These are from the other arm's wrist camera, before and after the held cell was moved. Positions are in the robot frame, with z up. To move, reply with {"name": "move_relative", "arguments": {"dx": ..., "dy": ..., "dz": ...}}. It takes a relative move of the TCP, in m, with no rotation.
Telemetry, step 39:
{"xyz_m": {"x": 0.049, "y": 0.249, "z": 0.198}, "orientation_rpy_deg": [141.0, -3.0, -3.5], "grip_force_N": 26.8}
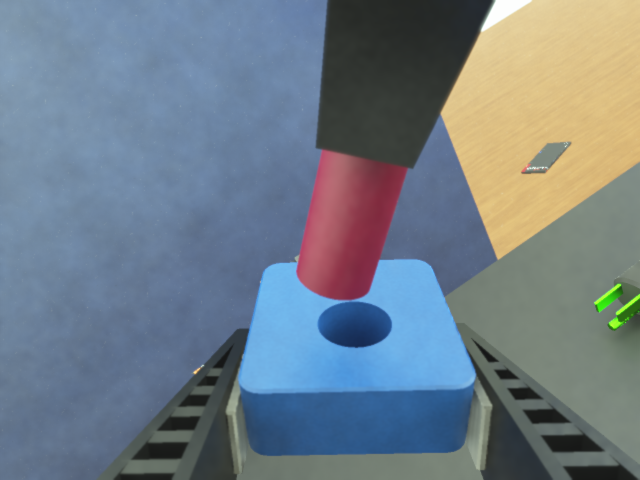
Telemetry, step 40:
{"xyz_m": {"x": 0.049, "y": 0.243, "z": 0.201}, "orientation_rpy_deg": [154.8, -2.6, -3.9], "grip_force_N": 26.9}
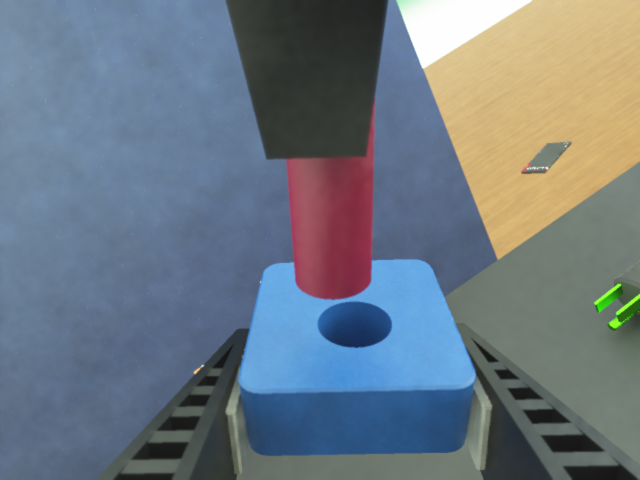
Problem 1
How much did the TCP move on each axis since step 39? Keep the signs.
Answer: {"x": 0.000, "y": -0.006, "z": 0.003}

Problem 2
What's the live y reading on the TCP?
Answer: 0.243 m

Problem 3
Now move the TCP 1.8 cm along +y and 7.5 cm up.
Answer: {"name": "move_relative", "arguments": {"dx": 0.000, "dy": 0.018, "dz": 0.075}}
